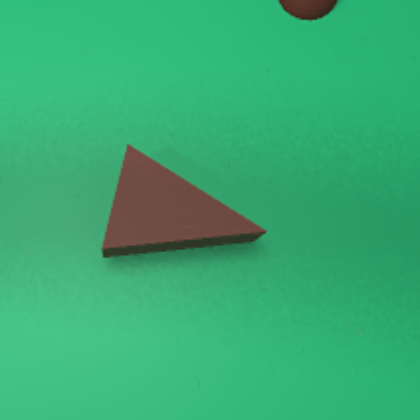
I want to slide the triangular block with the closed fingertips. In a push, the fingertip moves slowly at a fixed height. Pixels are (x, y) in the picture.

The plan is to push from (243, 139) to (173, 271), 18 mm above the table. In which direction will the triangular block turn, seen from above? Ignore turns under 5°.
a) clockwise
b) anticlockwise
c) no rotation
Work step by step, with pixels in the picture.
In the picture, it goes mostly down.
The center of mass is at (162, 214).
The push's line passes right of the center of mass.
Pushing down, right of the center of mass, turns it clockwise.
Answer: a
